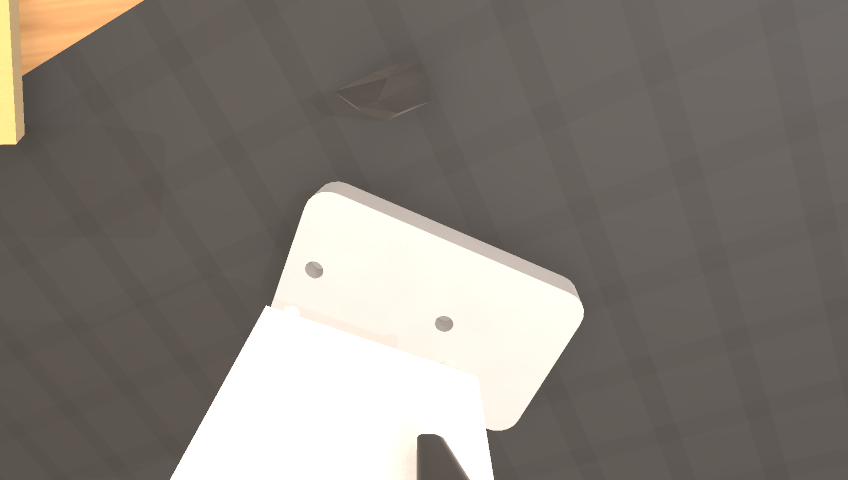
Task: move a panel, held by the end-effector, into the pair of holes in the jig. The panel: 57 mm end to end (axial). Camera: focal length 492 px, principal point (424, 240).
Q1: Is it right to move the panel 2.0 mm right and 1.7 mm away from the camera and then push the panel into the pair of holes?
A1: Not yet. That move goes the wrong way. Swing the panel's tail end 6° left, pivoting on its leading end. Move the panel 2.0 mm left and 1.7 mm away from the camera. Then guide it straight in.
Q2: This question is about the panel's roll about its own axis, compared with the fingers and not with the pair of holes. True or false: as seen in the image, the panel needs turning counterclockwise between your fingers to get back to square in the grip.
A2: True
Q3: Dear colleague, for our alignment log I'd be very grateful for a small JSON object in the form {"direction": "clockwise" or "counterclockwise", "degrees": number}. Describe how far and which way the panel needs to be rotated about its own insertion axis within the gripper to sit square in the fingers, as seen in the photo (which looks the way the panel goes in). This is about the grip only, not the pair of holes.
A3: {"direction": "counterclockwise", "degrees": 23}
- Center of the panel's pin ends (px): (371, 339)
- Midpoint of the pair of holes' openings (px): (379, 297)
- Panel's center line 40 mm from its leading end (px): (351, 466)
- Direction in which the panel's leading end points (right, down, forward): [0.00, -0.40, 0.91]
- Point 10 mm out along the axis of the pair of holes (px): (373, 313)
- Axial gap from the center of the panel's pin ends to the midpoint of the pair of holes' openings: 24.4 mm
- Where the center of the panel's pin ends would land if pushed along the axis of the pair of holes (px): (387, 295)
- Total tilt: 6°
